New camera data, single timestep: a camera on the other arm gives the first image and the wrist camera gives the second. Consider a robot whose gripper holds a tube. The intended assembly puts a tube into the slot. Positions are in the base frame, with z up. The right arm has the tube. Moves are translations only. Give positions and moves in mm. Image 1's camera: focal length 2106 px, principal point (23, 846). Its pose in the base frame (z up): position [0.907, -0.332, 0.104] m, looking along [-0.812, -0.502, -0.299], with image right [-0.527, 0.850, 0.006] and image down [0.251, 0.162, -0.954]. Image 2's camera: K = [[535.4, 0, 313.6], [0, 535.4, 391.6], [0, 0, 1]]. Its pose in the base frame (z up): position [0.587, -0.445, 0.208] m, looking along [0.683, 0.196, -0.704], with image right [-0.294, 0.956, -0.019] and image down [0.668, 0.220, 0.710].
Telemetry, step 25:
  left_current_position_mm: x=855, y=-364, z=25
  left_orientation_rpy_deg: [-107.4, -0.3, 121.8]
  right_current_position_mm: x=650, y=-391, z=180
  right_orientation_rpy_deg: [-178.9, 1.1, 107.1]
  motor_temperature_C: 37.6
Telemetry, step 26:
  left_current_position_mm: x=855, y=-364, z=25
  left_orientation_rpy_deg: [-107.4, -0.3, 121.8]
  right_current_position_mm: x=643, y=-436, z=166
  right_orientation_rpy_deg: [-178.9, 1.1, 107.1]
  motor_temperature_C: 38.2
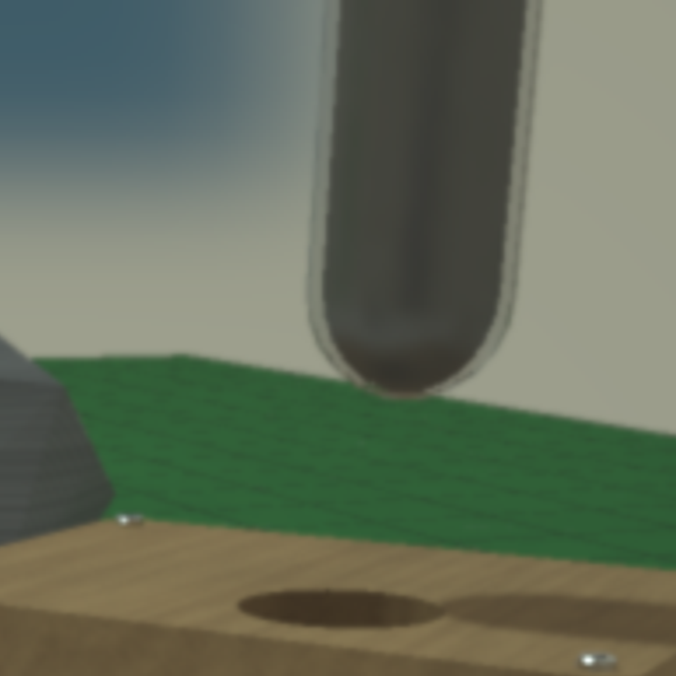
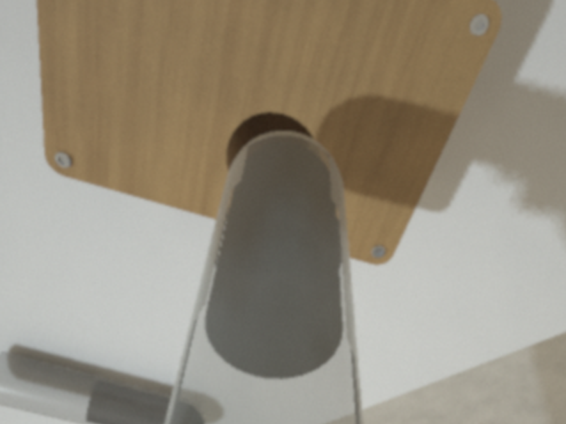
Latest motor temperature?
38.2 C
